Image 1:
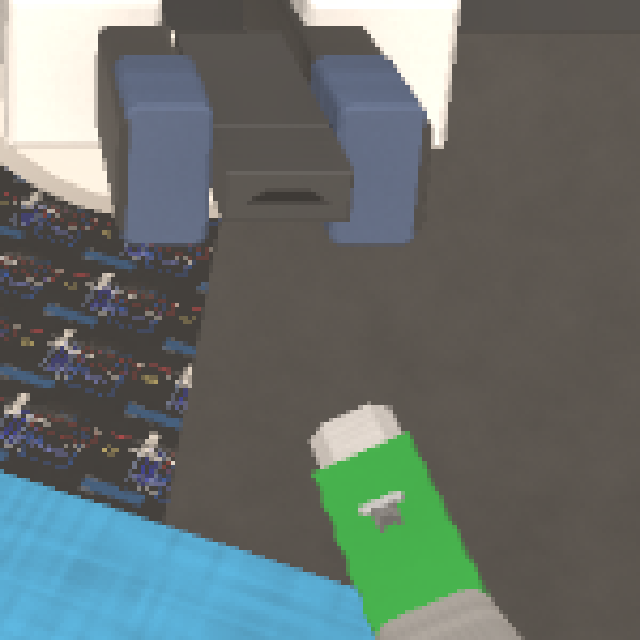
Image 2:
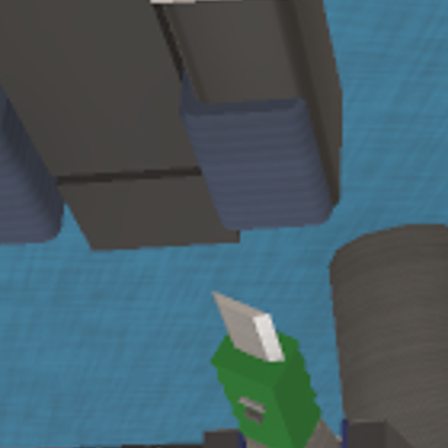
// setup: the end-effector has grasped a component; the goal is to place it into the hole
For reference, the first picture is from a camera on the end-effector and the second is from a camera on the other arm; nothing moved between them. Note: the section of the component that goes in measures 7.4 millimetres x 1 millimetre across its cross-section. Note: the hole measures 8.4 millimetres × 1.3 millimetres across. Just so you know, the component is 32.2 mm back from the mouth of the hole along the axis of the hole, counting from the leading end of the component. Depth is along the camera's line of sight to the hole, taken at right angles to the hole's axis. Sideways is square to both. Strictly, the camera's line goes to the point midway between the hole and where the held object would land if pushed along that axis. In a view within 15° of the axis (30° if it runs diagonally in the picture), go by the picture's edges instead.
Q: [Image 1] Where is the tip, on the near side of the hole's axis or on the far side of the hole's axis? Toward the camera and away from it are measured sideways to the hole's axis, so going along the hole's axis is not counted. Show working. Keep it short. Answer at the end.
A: Image 1: tip at (346, 418), hole at (288, 197)
Image 2: tip at (237, 306), hole at (169, 220)
Let g be the gap along the axis, d the offset away from image 1's camera, and s the offset to the right in image 1
s ≈ -2.7 mm
In image 1 it looks 19.5 mm out along the axis: 0.43 g + 0.9 d + 0.02 s = 19.5
In image 2 it looks 11.7 mm out along the axis: 0.53 g - 0.56 d + 0.64 s = 11.7
Solving: g = 32.1 mm, d = 6.4 mm
Answer: far side

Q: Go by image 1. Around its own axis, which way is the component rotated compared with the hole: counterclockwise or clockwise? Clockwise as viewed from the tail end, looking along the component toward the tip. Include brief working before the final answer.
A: Across its tip, its midline runs from (308, 435) to (385, 402)
Matched to the hole, that would run from (305, 418) to (388, 418)
So it's rolled about 27° counterclockwise
Answer: counterclockwise

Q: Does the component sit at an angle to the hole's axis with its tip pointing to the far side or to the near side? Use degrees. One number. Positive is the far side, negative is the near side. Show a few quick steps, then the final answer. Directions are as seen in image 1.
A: If it were straight, the component would be seen about 32° from end-on
It's seen about 30° from end-on
Its tail end leans 32 - 30 = 2° to the near side, so its tip points to the far side
Answer: +2

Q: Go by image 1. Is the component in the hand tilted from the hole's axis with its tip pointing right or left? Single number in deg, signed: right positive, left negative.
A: -1
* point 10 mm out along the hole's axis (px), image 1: (305, 238)
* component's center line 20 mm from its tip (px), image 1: (401, 544)
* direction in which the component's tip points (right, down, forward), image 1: [0.00, -0.34, 0.94]
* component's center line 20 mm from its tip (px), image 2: (267, 384)
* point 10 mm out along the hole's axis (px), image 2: (192, 271)
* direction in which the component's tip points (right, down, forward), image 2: [-0.08, -0.64, -0.76]
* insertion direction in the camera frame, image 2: [-0.07, -0.61, -0.79]
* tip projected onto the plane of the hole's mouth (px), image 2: (176, 154)
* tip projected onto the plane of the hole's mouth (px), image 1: (284, 259)
